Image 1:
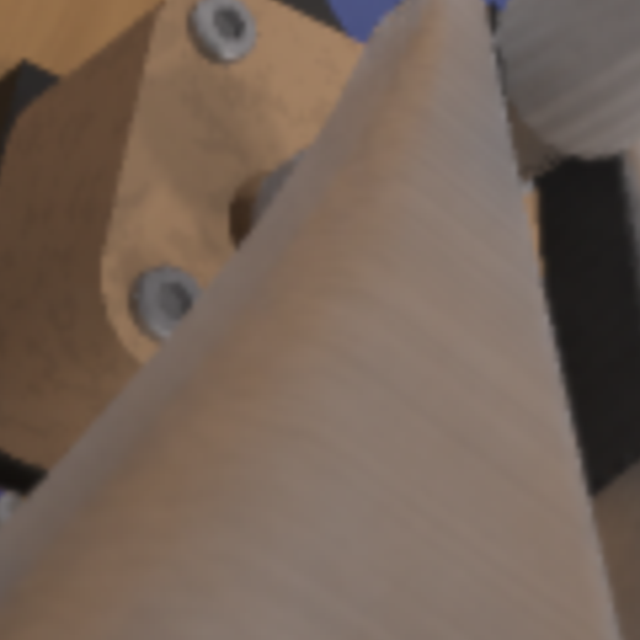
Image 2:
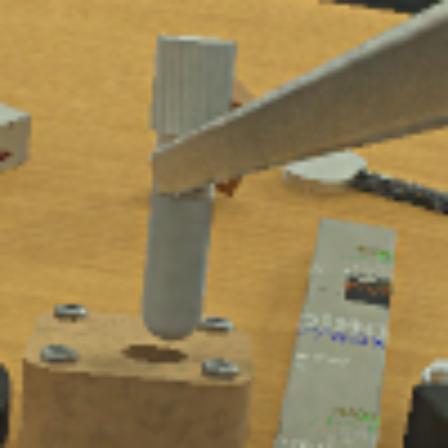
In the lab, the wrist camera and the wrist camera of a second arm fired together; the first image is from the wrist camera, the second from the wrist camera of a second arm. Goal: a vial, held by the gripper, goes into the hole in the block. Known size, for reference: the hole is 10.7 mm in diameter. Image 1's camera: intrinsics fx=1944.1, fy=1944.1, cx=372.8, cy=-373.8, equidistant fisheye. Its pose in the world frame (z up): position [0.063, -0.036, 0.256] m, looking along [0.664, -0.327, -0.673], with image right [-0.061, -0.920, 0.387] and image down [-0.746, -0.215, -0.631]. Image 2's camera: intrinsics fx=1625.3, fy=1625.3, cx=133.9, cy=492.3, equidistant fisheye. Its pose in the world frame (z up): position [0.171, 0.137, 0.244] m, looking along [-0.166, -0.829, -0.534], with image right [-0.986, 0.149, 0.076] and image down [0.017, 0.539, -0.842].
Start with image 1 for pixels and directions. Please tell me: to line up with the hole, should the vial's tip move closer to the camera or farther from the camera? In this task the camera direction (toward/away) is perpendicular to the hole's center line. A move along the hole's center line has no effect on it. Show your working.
Image 1: leading end at (283, 237), hole at (287, 233)
Image 2: leading end at (169, 340), hole at (153, 353)
Let g be the gap along the axis, d the offset away from image 1's camera, and s the offset downward in image 1
s ≈ 0.1 mm
In image 1 it looks -0.4 mm out along the axis: 0.64 g + 0.77 d = -0.4
In image 2 it looks 2.4 mm out along the axis: 0.97 g + 0.17 d + 0.18 s = 2.4
Solving: g = 3.0 mm, d = -3.0 mm
So: Farther

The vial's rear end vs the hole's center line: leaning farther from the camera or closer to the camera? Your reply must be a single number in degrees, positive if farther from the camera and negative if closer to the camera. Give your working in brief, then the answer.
Leading end at (283, 237)
30 mm back along its center line: (538, 89)
If it were straight, that would be at (538, 88)
The difference has a component of 0.6 px closer to the camera
At about 10.38 px/mm, that's 0.6 / 10.38 = 0.1 mm
Its rear end leans asin(0.1 / 30) = 0° that way
So: 0
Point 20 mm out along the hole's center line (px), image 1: (444, 142)
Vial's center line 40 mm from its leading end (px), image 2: (192, 86)
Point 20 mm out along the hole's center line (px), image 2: (164, 230)
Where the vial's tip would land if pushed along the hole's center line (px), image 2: (167, 358)
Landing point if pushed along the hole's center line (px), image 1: (262, 249)

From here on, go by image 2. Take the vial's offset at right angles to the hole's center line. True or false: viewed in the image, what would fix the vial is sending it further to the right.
False

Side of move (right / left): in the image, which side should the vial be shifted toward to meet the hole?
Left
